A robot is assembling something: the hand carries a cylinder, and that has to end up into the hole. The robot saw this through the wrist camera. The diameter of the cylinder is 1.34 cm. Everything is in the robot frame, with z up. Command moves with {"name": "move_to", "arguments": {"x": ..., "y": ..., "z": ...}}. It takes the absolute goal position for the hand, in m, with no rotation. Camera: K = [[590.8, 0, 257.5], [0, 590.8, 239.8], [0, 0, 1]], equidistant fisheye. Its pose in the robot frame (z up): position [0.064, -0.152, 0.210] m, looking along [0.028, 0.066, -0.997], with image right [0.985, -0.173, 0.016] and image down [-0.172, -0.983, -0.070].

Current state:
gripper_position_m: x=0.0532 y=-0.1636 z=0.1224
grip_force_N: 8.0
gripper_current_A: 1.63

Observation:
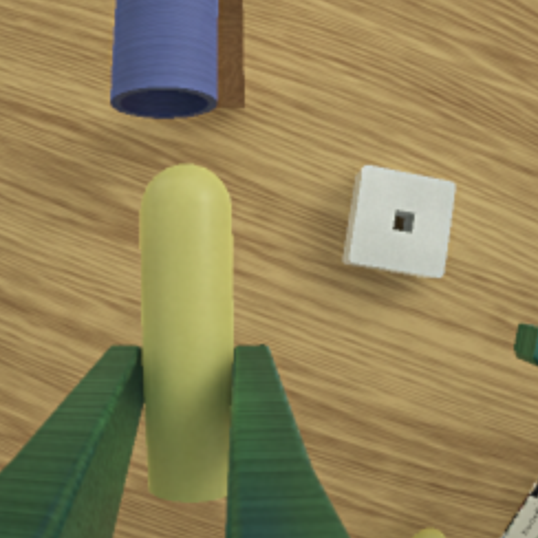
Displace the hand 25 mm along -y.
{"name": "move_to", "arguments": {"x": 0.0532, "y": -0.1886, "z": 0.1224}}
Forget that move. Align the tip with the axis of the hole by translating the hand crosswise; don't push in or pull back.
{"name": "move_to", "arguments": {"x": 0.0497, "y": -0.1630, "z": 0.1215}}
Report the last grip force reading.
8.0 N
